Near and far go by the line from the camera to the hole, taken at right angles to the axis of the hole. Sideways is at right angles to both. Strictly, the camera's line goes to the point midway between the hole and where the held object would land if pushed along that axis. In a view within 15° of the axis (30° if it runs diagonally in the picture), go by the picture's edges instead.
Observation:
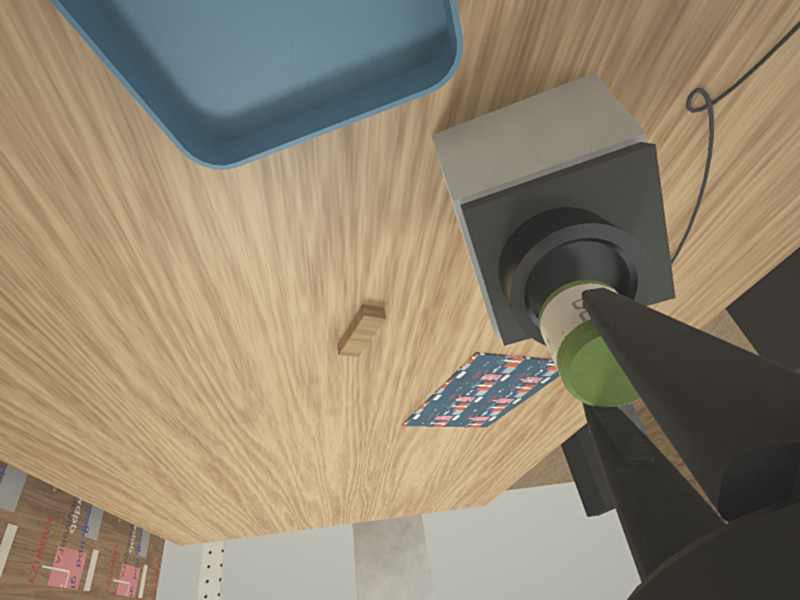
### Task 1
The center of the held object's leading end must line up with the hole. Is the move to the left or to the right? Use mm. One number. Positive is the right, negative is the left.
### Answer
5.8
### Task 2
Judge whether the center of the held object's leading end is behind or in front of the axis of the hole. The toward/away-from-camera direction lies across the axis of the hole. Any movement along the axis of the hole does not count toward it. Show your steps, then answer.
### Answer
Leading end at [579, 315], hole at [580, 290]
Gap along the axis ≈ 10.8 mm
Pushed straight in, it lands at [570, 303]
Its miss has a component of 4.6 px away from the viewer
Scale that way ≈ 2.28 px/mm
Offset = 4.6 / 2.28 = 2.0 mm
=> Behind
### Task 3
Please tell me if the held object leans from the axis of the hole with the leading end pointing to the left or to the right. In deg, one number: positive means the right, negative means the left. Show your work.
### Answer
Leading end at [579, 315]
30 mm back along its center line: [608, 359]
If it were straight, that would be at [613, 358]
The difference has a component of 4.4 px to the left
At about 3.42 px/mm, that's 4.4 / 3.42 = 1.3 mm
Its rear end leans asin(1.3 / 30) = 2° that way, so its leading end points to the right
=> 2
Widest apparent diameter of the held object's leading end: 75 px
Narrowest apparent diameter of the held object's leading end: 61 px
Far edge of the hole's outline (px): [607, 324]
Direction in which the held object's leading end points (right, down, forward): [0.10, -0.41, 0.91]
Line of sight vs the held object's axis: 32 degrees
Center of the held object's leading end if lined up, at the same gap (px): [590, 302]
